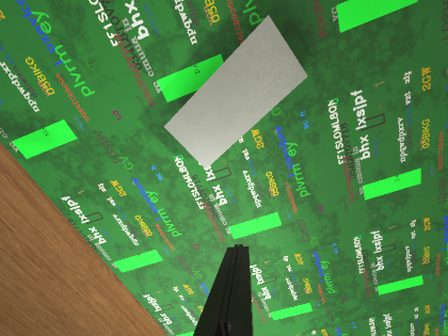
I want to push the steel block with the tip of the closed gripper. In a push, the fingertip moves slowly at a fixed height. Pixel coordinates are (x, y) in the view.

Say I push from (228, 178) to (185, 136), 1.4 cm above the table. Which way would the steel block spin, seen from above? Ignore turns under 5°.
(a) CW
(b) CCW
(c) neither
a
